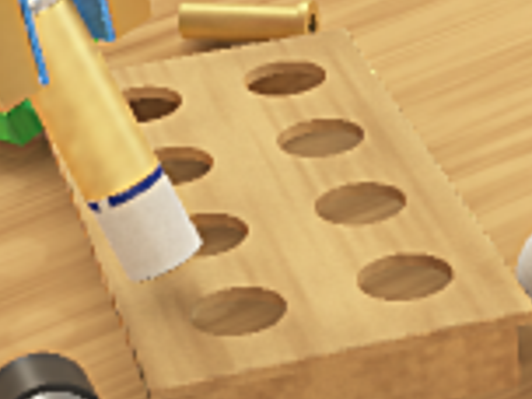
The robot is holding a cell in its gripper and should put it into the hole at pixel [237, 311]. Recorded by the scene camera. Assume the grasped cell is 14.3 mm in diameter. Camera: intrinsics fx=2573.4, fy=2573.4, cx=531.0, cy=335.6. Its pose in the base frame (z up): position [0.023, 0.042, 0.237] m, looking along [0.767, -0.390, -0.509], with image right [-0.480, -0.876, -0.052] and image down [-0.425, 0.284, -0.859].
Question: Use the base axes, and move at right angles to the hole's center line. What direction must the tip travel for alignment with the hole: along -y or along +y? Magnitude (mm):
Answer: 7.5 mm -y
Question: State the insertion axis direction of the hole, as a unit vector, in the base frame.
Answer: [0.00, 0.00, -1.00]
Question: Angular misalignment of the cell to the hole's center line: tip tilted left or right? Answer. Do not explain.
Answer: Right
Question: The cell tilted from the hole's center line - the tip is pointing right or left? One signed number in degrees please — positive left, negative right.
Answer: -20
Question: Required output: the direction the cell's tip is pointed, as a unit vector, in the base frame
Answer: [-0.28, -0.26, -0.93]
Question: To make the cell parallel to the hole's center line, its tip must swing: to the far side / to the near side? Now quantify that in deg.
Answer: 11° to the far side
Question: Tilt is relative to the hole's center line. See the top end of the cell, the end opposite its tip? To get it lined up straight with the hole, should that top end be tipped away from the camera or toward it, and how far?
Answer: Toward the camera, 11 degrees.
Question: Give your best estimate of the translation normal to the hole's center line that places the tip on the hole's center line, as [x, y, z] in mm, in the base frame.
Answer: [-12.9, -7.5, 0.0]
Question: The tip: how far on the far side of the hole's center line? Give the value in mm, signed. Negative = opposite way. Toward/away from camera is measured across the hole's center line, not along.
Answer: 9.8
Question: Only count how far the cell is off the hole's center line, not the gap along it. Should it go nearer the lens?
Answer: Yes
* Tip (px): (165, 261)
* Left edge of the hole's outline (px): (188, 317)
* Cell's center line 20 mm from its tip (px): (112, 163)
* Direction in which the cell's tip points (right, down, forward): [0.41, 0.84, 0.36]
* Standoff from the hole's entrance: 6.3 mm
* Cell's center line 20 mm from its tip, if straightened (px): (151, 159)
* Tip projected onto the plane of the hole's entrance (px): (170, 292)
